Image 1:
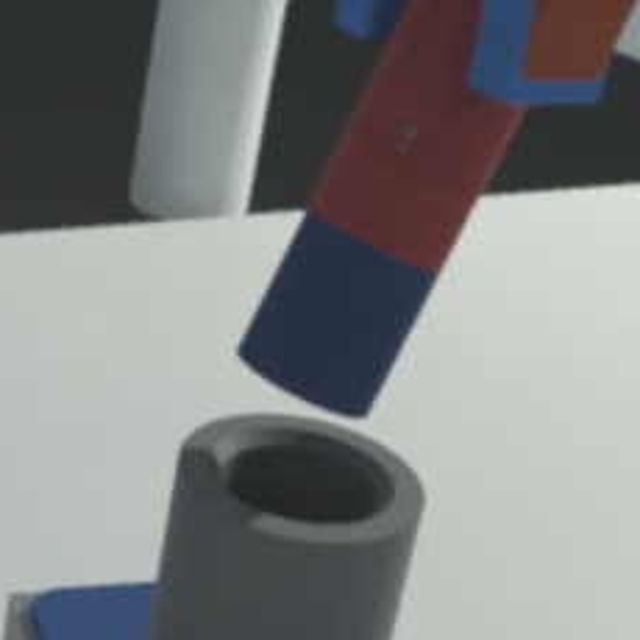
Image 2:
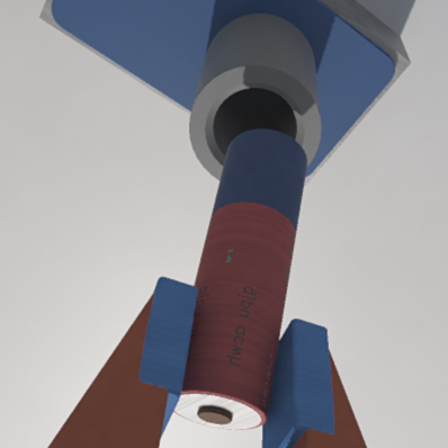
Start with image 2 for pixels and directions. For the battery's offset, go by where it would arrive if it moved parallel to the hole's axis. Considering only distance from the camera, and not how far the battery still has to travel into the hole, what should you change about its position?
Move it closer to the camera
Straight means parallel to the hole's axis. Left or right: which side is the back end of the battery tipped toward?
Left
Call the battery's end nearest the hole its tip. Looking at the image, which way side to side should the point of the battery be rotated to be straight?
Left
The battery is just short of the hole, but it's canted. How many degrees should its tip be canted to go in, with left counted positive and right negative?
+6°
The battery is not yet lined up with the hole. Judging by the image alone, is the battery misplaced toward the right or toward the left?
Toward the right
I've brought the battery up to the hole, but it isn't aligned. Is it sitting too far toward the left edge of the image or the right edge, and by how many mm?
The right edge, 3.7 mm
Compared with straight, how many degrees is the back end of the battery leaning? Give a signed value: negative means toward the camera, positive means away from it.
+19°
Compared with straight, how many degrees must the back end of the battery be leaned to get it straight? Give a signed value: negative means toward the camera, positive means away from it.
-19°
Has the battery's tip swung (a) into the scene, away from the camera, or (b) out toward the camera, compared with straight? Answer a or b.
b
